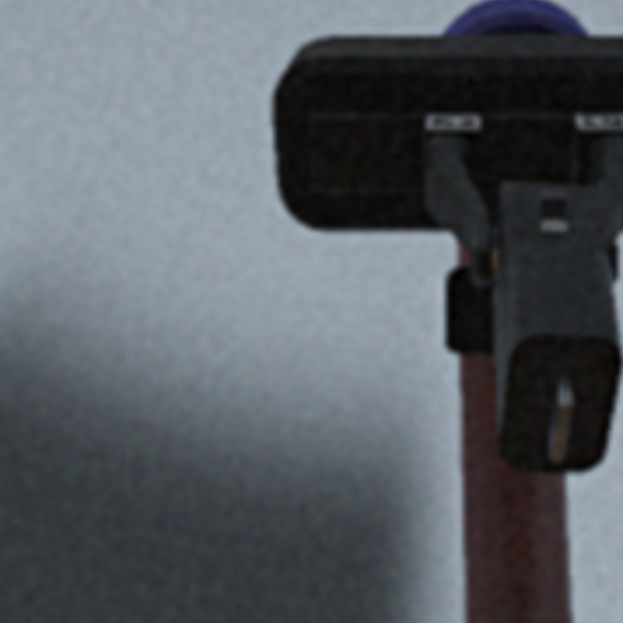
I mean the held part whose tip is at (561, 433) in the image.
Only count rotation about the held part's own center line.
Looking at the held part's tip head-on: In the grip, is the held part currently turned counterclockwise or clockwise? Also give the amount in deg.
4 degrees clockwise
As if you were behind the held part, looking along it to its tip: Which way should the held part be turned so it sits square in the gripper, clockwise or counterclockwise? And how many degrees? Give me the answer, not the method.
4 degrees clockwise
